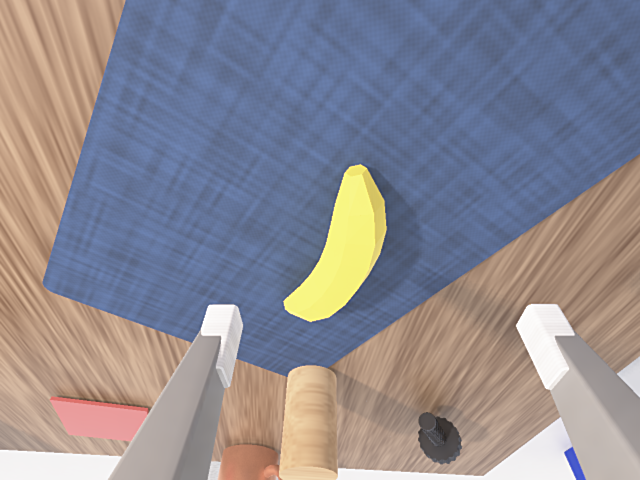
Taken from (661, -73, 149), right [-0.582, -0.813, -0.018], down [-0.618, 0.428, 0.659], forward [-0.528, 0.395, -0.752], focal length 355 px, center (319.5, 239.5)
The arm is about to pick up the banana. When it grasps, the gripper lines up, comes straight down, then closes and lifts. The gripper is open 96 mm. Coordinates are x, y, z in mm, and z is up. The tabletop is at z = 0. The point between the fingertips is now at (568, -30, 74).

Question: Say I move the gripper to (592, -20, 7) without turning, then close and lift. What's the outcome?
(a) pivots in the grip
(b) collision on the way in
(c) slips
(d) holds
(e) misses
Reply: c
